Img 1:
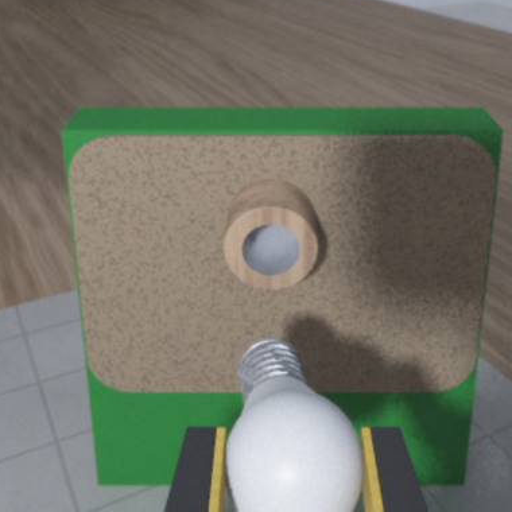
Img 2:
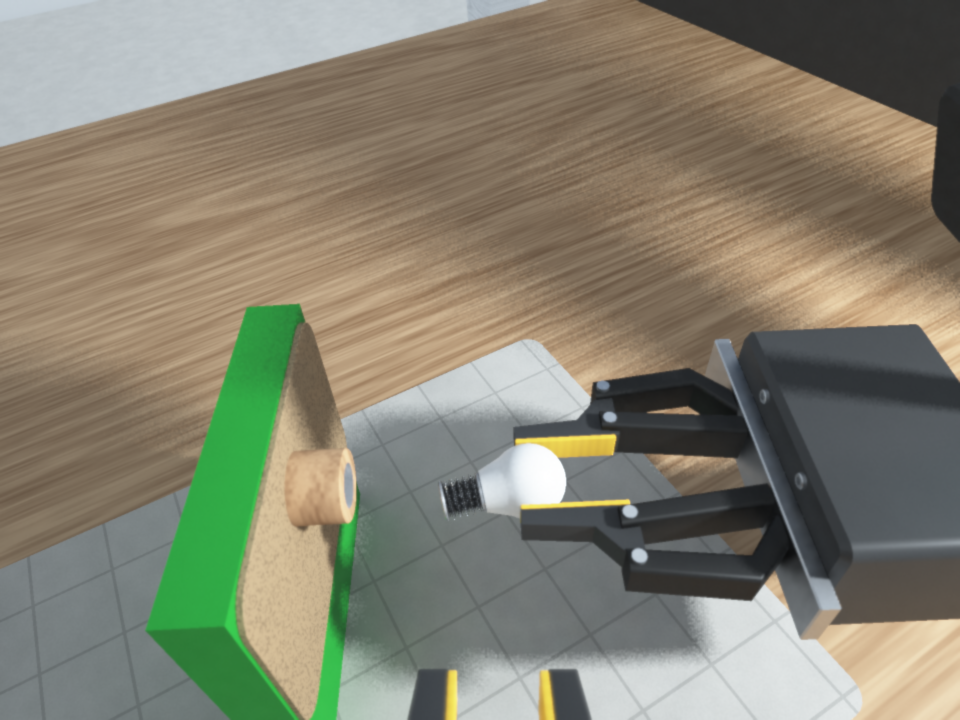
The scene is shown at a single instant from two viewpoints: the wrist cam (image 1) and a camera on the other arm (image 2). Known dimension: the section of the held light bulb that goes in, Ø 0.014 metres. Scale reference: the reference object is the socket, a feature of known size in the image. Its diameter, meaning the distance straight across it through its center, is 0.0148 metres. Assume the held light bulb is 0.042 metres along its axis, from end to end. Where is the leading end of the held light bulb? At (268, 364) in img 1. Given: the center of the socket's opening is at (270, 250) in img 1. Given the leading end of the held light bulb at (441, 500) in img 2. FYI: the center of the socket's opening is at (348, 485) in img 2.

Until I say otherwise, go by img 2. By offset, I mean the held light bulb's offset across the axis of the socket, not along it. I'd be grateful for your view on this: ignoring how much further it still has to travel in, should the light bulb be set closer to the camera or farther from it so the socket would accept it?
closer
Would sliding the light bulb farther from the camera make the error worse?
Yes
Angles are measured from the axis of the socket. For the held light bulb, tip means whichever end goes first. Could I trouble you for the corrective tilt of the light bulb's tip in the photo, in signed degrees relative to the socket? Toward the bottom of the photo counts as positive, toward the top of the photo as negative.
-9°
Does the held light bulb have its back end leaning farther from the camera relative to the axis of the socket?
yes
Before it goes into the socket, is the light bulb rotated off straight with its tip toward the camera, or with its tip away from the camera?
It's rotated with its tip toward the camera.
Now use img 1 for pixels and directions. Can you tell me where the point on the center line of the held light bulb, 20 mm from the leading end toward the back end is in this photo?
(284, 427)
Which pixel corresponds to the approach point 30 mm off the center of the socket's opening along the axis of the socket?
(270, 321)
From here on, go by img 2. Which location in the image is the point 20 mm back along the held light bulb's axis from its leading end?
(499, 487)
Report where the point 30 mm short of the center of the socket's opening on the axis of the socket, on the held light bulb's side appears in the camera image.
(441, 479)
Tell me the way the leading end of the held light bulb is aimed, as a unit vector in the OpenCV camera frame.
[-0.98, 0.21, -0.05]
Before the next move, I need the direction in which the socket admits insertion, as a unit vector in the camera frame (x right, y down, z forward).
[-1.00, 0.06, 0.02]
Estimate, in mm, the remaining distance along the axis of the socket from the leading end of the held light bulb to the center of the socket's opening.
29.2 mm
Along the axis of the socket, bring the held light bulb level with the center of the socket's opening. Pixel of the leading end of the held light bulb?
(355, 505)
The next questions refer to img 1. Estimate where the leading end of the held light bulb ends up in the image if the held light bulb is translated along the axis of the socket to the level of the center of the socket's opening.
(269, 290)
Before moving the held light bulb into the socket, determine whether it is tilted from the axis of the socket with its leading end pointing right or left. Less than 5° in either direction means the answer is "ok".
left
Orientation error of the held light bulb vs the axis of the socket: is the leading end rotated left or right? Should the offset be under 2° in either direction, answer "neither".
left
